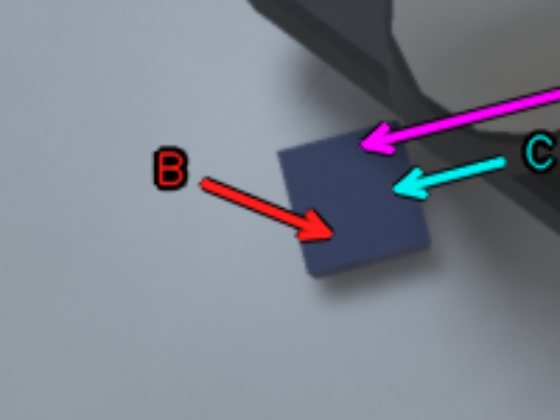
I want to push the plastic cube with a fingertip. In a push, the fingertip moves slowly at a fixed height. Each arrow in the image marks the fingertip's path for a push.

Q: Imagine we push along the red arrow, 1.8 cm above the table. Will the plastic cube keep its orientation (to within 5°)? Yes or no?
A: No

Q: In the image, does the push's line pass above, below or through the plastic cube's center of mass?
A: Below it

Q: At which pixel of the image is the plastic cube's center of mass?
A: [355, 202]

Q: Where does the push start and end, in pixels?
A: From [205, 183] to [326, 233]
